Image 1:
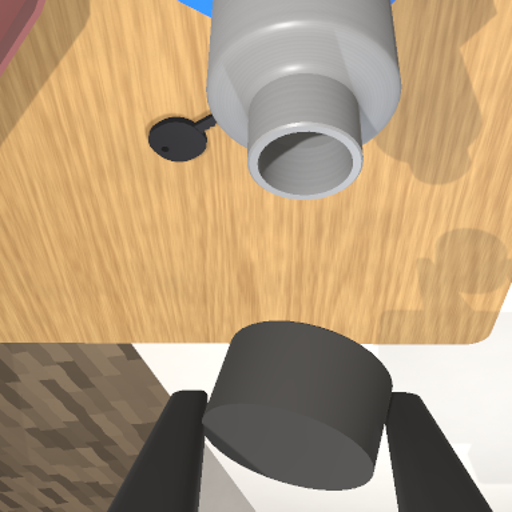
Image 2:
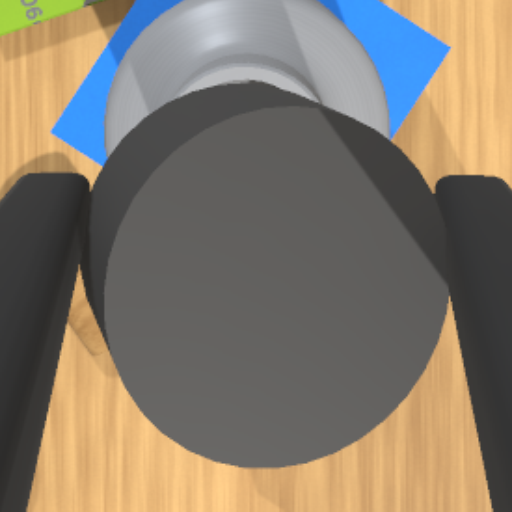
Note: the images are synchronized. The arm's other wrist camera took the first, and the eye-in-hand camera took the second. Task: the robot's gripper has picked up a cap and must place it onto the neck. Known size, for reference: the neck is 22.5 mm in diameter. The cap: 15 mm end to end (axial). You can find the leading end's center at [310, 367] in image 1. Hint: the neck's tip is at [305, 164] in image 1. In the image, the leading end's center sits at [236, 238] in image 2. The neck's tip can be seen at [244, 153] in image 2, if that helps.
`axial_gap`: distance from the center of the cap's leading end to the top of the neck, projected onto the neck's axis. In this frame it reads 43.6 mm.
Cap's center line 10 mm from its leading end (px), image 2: [268, 270]
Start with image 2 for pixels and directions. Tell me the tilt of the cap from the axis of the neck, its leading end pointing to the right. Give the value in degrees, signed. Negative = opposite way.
-16
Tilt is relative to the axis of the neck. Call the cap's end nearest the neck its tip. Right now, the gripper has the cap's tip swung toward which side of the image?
Left
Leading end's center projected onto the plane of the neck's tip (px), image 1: [305, 166]
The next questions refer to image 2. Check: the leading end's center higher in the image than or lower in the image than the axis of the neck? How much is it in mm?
Higher, 0.3 mm
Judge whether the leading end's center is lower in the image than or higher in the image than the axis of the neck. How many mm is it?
Higher, 0.3 mm
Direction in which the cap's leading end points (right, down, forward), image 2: [-0.28, -0.01, 0.96]
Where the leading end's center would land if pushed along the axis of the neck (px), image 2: [244, 150]
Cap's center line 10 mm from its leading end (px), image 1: [293, 423]
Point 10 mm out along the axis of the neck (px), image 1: [306, 204]
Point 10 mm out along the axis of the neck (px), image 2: [243, 169]
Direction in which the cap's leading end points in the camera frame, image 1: [0.28, -0.75, 0.60]
